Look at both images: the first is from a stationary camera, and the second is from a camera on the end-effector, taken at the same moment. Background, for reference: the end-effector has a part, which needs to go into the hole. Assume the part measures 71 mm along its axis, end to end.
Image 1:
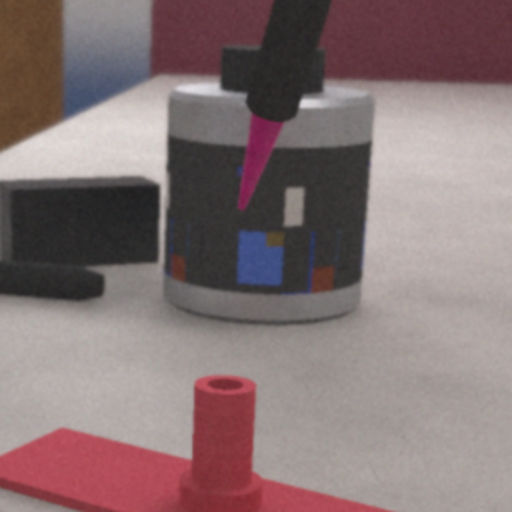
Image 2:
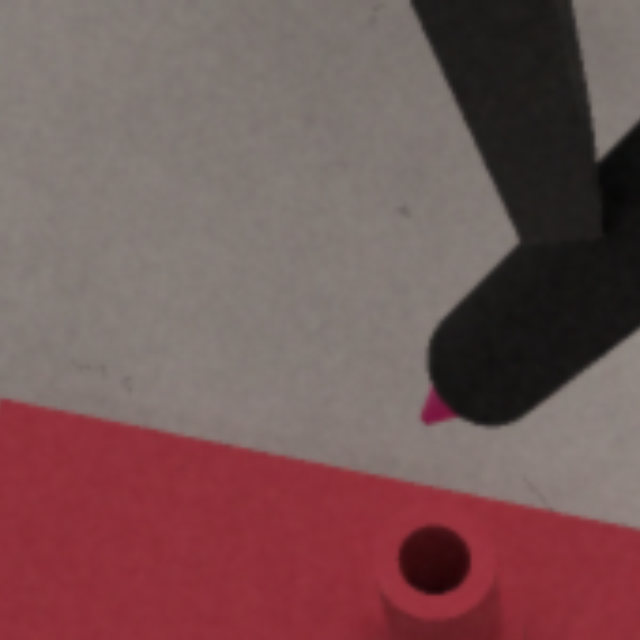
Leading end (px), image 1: x=241, y=208
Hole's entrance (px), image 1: x=225, y=384
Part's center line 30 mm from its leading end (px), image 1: x=292, y=36
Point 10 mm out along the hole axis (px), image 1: x=227, y=329
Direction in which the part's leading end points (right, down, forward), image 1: [-0.22, 0.81, 0.54]
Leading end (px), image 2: x=427, y=417
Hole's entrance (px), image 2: x=434, y=560
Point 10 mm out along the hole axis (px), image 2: x=427, y=520
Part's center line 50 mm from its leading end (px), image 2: x=624, y=244
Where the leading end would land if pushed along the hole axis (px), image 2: x=449, y=553
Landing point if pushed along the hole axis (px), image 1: x=233, y=384

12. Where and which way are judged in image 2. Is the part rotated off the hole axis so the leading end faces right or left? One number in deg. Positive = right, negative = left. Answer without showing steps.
-15

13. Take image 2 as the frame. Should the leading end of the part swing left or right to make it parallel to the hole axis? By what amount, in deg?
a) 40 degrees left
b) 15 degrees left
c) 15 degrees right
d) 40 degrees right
c

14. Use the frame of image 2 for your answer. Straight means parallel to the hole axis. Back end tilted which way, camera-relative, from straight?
Toward the camera.

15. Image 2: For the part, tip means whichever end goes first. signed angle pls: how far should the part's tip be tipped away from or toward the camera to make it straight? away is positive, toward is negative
-13°

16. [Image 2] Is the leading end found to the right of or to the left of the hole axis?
Right

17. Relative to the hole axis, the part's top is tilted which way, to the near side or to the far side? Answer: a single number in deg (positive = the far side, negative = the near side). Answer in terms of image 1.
-15

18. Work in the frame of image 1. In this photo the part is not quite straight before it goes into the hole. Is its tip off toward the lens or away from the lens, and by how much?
Away from the lens, 15°
